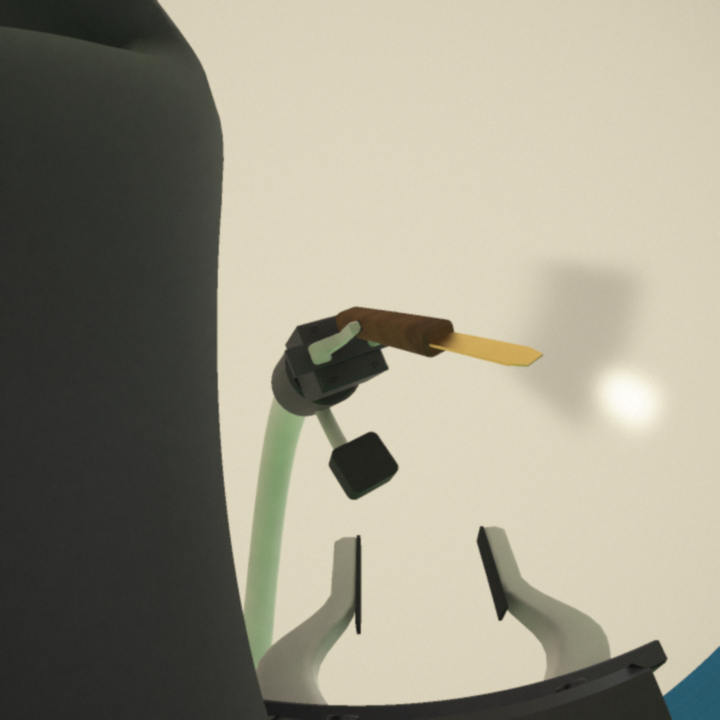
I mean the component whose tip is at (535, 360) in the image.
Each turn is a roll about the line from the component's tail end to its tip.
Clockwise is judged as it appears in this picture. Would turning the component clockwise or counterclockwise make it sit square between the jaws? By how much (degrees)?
Clockwise, 5.8°
